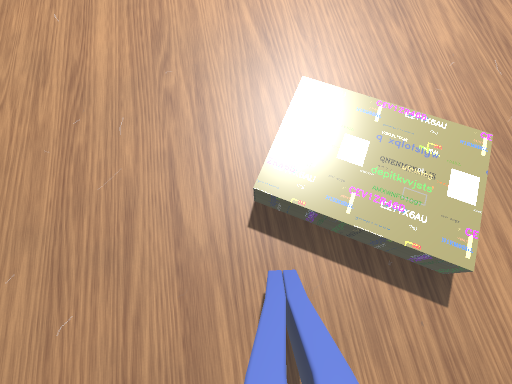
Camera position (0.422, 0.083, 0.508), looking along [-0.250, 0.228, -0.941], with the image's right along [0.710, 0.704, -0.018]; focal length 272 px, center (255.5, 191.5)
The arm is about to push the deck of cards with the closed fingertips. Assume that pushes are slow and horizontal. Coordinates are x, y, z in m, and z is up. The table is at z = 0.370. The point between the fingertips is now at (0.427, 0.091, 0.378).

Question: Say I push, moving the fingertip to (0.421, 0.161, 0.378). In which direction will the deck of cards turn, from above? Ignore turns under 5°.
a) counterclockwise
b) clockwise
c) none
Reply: c
